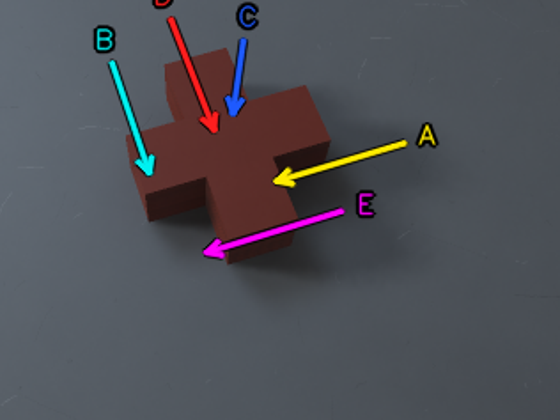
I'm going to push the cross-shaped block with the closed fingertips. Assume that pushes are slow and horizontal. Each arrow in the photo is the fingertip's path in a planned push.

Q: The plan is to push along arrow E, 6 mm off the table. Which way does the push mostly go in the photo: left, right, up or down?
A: left

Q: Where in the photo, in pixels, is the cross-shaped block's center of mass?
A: [226, 153]

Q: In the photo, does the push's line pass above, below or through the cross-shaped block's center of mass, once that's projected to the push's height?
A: Below it

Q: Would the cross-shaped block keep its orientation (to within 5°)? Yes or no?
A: No
